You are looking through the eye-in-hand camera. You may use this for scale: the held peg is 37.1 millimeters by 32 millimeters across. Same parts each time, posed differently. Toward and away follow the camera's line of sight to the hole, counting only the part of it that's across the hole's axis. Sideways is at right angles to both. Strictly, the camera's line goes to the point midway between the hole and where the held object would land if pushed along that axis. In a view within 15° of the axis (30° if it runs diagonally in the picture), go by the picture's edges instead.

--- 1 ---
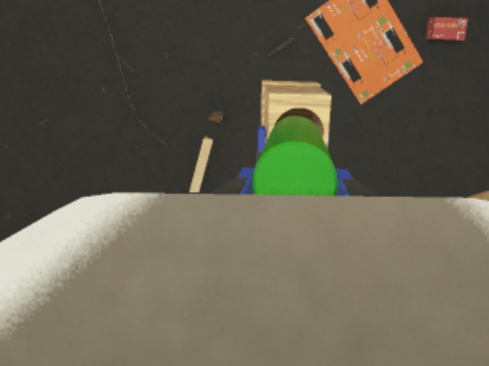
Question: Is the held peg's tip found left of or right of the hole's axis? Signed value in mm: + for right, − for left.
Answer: -4.7
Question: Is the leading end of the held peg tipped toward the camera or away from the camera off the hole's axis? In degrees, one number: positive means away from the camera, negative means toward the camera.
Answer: 8
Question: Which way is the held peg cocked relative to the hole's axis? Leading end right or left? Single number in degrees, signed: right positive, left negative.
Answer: 4
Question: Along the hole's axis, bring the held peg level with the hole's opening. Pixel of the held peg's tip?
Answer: (289, 131)

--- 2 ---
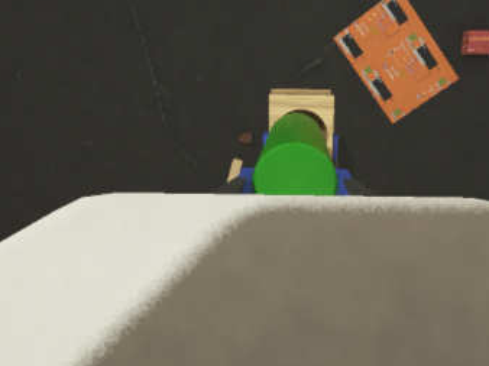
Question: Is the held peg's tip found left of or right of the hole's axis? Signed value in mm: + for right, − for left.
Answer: -3.2
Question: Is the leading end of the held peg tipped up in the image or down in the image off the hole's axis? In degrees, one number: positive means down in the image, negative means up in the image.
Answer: -1
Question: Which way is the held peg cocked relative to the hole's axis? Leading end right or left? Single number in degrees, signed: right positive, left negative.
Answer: 0
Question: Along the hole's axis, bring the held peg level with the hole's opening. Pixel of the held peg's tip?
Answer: (295, 135)

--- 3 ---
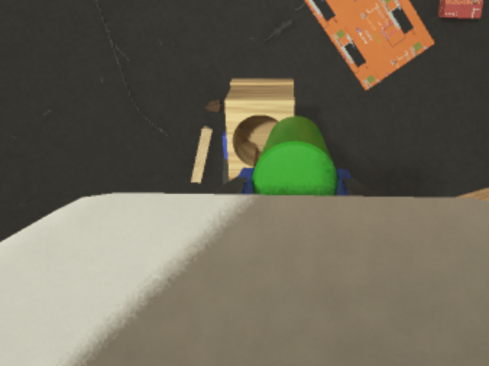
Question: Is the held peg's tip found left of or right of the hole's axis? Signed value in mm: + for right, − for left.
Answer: 20.7
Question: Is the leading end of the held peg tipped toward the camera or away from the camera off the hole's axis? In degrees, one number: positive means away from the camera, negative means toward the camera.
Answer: 9
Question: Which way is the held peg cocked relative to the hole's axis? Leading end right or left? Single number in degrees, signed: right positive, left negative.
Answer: 3
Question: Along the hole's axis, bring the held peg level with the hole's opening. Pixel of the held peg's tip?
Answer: (295, 140)

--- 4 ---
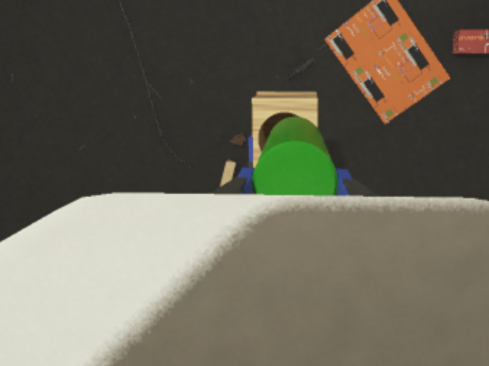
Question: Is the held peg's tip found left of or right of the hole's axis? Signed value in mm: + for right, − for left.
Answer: 6.6
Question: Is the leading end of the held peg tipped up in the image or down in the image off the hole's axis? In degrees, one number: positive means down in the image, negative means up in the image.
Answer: 0
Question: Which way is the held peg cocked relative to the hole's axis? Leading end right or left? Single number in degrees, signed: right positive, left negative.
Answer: 0
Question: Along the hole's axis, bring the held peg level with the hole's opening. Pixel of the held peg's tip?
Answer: (295, 139)

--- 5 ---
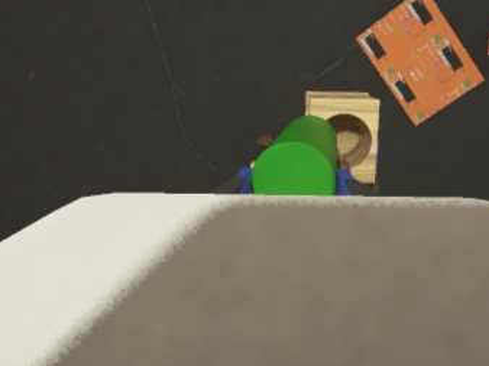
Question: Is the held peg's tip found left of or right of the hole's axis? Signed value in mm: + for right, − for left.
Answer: -20.1
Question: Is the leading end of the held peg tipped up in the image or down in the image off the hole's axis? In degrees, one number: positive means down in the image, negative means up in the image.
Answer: 0
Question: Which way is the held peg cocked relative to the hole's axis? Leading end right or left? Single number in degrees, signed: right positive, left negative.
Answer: 6
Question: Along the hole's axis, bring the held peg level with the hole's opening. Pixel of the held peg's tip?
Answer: (310, 141)

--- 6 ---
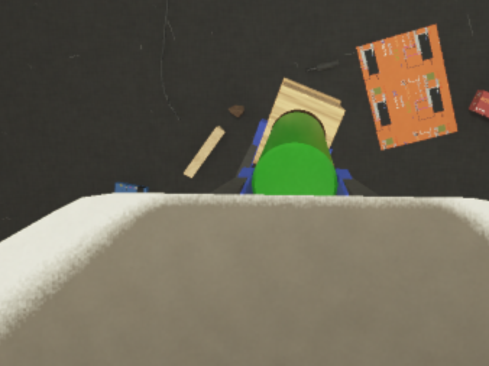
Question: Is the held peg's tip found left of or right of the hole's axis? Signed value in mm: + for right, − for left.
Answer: -0.4
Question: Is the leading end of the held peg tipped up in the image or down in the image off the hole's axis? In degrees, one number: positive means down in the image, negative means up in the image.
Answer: 0
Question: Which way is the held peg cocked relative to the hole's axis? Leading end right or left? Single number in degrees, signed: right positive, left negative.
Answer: 0
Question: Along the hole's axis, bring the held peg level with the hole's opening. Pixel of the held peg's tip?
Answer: (297, 137)

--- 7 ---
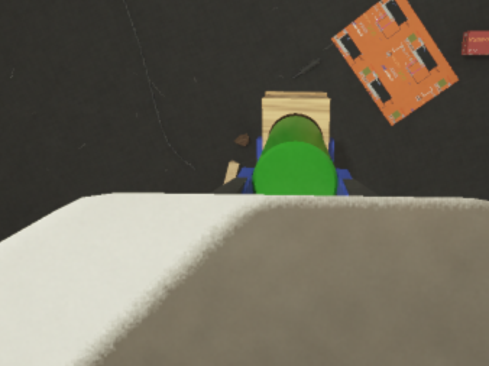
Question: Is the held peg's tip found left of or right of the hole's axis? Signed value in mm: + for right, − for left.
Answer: 0.0
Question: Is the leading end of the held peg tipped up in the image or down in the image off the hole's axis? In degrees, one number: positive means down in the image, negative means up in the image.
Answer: 0
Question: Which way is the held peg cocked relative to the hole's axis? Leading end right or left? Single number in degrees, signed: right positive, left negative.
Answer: 0
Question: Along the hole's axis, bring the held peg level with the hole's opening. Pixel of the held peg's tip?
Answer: (295, 141)

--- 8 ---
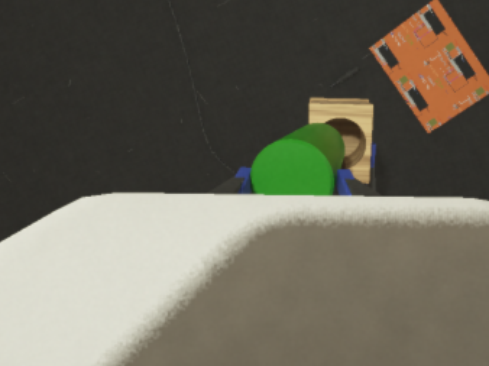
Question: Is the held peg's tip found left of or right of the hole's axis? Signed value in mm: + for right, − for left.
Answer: -13.4
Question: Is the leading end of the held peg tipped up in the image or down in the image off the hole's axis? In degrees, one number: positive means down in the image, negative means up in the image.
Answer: 2
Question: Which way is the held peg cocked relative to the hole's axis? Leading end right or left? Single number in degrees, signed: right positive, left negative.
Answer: 5
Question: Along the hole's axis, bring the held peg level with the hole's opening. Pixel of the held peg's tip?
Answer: (318, 144)
